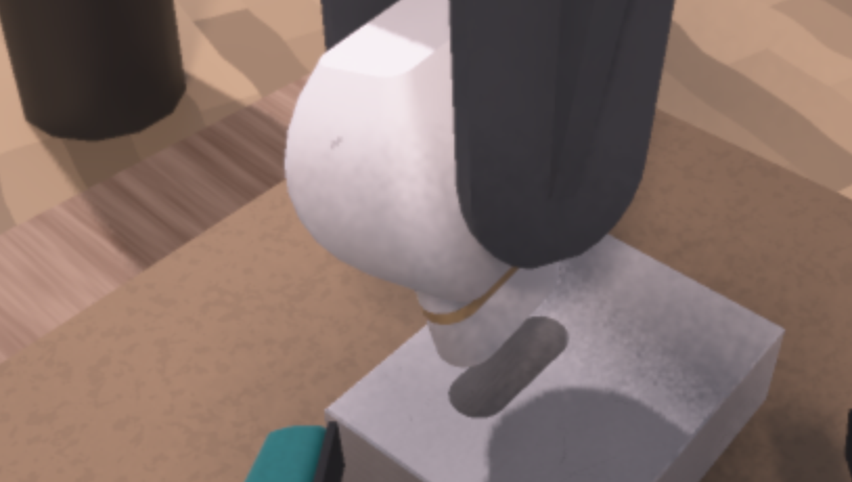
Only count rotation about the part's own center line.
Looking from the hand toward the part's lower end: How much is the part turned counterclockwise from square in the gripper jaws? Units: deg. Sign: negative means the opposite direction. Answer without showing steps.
20.9
